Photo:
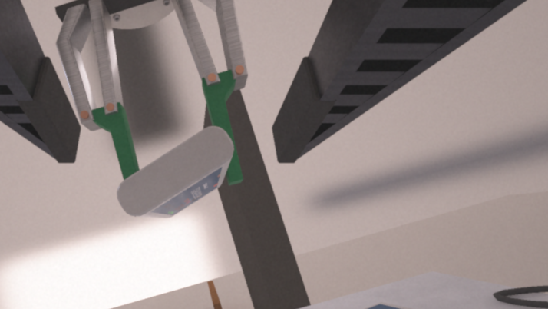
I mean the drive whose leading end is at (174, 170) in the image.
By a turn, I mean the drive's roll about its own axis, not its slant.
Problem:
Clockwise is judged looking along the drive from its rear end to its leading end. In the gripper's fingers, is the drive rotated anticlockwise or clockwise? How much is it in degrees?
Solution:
18° clockwise
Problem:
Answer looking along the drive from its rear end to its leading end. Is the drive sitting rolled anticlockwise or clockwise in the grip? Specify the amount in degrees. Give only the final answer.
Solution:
18° clockwise
